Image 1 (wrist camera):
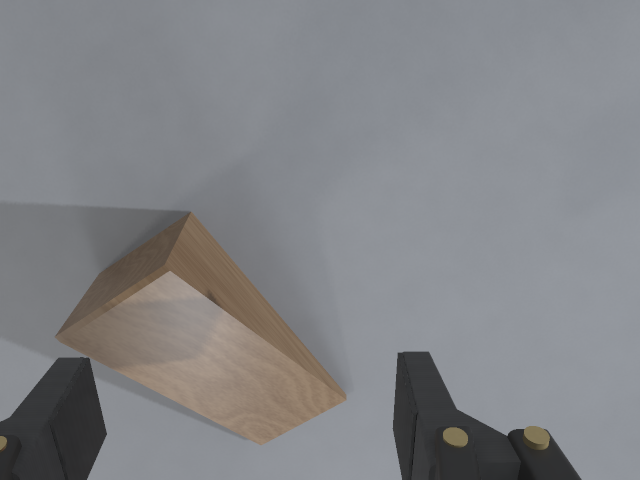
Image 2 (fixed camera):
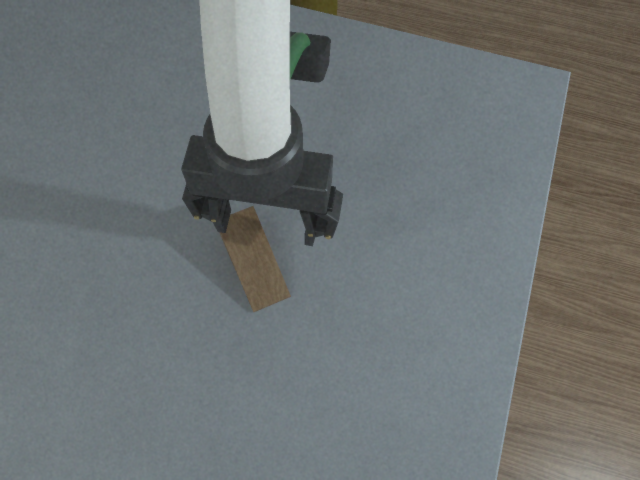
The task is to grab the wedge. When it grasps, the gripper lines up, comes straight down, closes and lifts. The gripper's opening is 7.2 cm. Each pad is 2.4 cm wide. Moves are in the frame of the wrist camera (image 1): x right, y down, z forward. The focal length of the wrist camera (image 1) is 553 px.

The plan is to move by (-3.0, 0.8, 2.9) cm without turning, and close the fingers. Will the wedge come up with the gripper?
No

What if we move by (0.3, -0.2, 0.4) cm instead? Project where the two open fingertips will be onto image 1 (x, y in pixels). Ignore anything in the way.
(117, 385) and (403, 380)

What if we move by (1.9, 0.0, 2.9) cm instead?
(202, 370) and (445, 365)

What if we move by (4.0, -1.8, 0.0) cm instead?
(263, 321) and (558, 316)

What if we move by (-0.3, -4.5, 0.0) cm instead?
(86, 209) and (382, 205)

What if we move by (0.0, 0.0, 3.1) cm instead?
(139, 367) and (381, 363)
